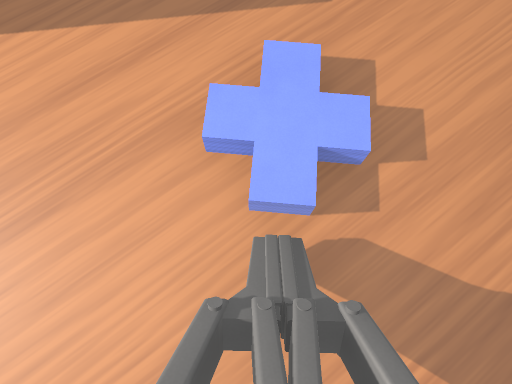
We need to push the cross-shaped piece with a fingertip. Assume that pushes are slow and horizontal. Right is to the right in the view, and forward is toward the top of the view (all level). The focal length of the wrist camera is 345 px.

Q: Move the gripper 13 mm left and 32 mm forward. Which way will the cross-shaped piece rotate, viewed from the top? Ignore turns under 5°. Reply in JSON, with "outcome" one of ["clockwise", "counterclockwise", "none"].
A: {"outcome": "clockwise"}

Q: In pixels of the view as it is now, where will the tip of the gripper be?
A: (246, 180)

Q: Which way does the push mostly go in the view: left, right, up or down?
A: up

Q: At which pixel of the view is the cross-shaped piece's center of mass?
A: (286, 124)
